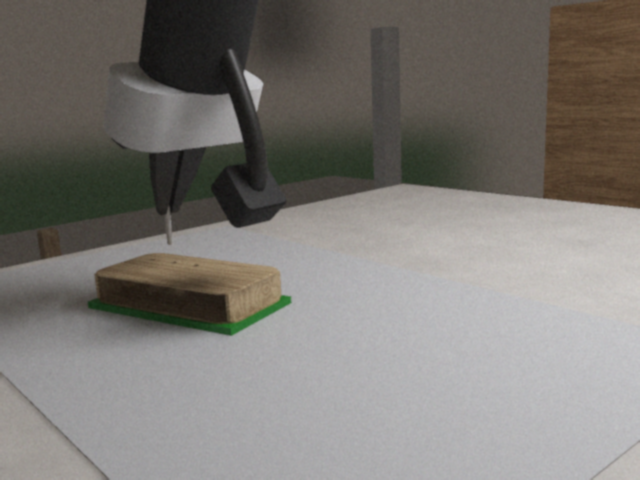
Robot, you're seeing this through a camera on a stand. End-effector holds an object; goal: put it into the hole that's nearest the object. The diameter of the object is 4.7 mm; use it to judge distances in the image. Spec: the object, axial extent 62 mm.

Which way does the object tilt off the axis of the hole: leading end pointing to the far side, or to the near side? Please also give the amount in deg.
Unclear from this view: somewhere between 5° to the near side and 28° to the far side. I'd look again from closer, or from another side.
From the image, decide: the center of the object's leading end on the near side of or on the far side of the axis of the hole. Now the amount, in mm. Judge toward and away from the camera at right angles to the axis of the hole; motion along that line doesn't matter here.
Hard to tell from this view: probably between 6 mm to the near side and 8 mm to the far side. A closer look or another angle would help.
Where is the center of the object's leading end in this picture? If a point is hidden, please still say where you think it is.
(170, 244)
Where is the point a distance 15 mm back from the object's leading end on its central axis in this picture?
(168, 226)
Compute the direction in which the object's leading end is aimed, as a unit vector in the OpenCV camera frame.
[0.05, 0.97, 0.25]
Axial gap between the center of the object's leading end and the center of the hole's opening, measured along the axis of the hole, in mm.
16 mm
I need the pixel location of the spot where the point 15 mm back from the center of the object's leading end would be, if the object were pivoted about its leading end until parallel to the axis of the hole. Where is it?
(168, 226)
